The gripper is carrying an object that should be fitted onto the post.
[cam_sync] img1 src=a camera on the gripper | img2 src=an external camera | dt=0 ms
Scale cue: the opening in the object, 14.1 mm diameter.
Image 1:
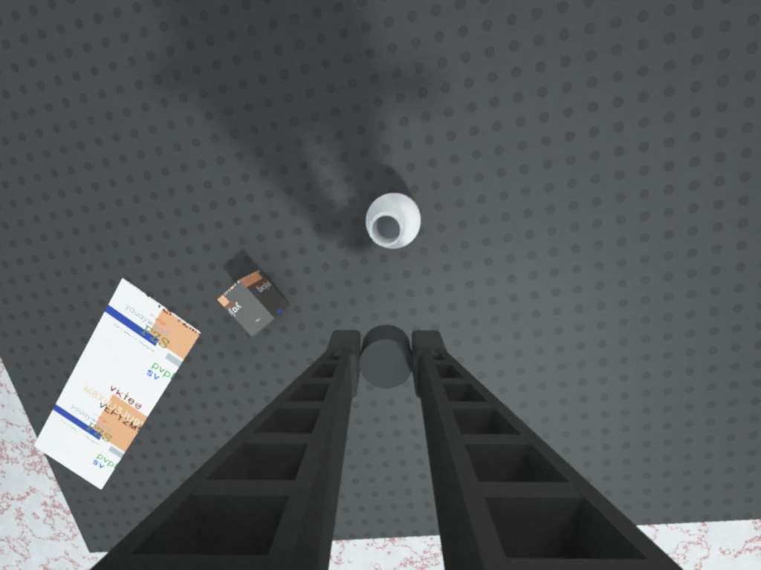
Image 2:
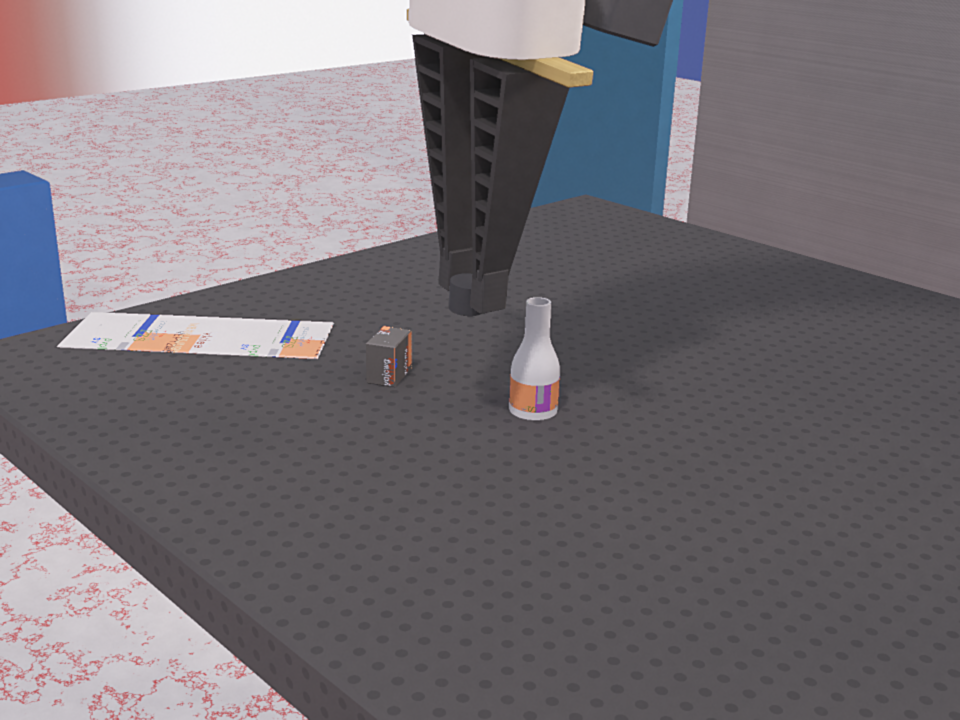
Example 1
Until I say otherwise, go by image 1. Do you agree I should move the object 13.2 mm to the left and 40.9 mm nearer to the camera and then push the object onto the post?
No. Tilt the object's tail end 5° to the left, pivoting on its leading end. Then make that move, and push it straight on.
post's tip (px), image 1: (386, 229)
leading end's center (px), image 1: (386, 346)
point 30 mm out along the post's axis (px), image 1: (376, 241)
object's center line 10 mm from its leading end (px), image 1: (386, 358)
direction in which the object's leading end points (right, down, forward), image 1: [0.01, -0.25, 0.97]
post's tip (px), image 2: (538, 301)
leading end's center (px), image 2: (467, 308)
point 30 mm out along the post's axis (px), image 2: (541, 243)
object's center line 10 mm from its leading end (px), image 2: (468, 289)
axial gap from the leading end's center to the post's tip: 4.6 mm
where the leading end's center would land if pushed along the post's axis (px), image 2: (466, 317)
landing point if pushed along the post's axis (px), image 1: (387, 342)
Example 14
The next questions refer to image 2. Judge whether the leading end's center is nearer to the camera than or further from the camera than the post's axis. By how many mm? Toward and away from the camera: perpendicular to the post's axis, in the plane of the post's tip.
25.4 mm nearer
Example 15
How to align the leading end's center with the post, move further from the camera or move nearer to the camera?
further
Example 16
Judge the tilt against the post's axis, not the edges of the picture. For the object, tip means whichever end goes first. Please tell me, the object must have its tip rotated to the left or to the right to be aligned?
To the right.
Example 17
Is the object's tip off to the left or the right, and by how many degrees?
The left, 3°
